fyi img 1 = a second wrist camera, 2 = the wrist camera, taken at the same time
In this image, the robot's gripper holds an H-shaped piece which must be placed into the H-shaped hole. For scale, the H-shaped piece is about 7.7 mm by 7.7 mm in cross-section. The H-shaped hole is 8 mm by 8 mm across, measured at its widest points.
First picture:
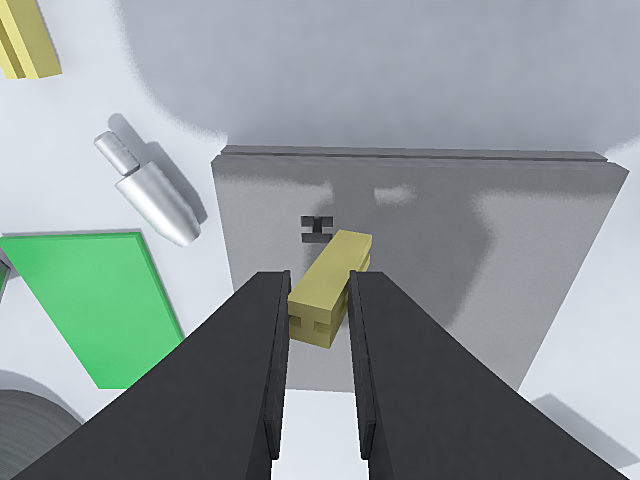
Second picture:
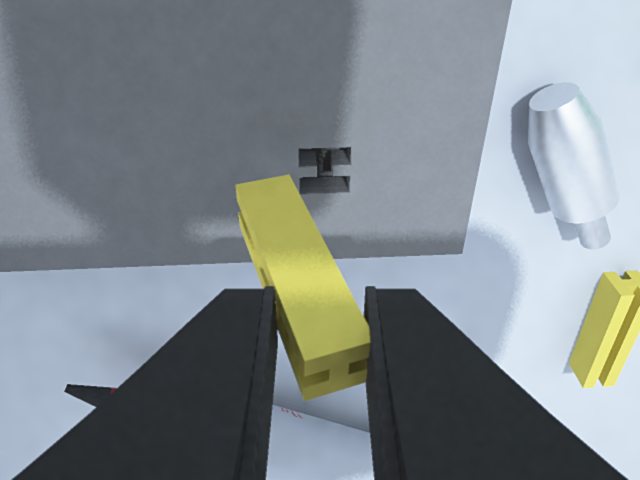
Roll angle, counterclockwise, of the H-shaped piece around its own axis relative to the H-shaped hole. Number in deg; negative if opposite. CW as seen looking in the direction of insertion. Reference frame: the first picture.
-0.1
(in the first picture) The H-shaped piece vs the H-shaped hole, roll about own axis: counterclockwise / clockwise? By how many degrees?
clockwise, 0.1 degrees
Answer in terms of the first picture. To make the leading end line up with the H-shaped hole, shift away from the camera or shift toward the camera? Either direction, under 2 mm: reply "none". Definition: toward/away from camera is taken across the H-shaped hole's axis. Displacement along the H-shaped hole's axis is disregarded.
none
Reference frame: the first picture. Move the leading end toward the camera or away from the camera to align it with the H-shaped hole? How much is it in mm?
away, 0.5 mm
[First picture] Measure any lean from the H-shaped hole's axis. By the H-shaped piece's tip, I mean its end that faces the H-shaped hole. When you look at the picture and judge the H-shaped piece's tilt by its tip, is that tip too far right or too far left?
The tip is too far right.
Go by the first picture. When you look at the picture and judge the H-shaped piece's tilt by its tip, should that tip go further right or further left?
The tip should go further left.
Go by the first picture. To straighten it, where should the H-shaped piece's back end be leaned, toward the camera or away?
It should be leaned away from the camera.
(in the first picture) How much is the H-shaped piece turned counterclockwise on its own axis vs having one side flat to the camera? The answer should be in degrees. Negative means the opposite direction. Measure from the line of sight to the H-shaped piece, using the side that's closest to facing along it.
23.6
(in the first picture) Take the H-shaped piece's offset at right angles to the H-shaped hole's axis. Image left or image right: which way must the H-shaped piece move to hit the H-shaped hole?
Image left
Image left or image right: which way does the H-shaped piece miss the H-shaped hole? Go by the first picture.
Image right
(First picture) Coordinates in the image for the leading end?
(354, 247)
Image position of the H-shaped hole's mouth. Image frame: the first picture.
(317, 230)
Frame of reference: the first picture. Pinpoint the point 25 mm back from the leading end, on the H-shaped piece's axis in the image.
(318, 307)
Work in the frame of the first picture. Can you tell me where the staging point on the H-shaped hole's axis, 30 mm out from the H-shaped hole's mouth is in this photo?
(305, 315)
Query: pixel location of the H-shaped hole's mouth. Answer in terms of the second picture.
(324, 171)
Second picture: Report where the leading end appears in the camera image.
(263, 201)
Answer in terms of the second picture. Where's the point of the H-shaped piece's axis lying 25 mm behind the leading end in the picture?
(323, 335)
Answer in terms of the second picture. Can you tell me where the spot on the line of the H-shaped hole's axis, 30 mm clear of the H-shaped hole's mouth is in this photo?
(343, 302)
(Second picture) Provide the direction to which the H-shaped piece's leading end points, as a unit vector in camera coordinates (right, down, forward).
[-0.34, -0.65, 0.68]
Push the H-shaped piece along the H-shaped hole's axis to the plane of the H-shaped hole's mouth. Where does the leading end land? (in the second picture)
(265, 175)
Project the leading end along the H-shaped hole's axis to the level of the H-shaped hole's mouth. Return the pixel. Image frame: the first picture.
(353, 230)
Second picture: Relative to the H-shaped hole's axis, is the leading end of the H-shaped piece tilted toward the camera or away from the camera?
toward
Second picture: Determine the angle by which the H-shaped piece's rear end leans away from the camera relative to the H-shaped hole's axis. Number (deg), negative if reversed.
7.9
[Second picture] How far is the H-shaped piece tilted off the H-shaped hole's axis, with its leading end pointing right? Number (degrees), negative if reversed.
-16.1
